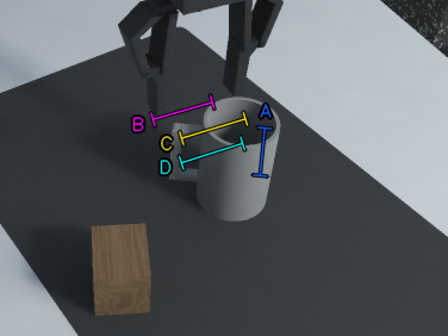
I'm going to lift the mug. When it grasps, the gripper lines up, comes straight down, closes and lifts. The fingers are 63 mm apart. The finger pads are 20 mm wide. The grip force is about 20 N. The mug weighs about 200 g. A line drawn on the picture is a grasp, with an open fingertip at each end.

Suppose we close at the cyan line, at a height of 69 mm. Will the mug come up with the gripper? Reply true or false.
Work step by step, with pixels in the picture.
Open fingertips: (181, 162) and (242, 143)
Way in: clear.
The fingers overlap it by 27 mm from their tips.
Width at the pads: 5 mm
Once gripped, the pads press on it about 10° from head-on.
Weight: about 200 g
Center of mass: (228, 163), 27 mm horizontally from the middle of where it's gripped
The pads can hold that.
Answer: true
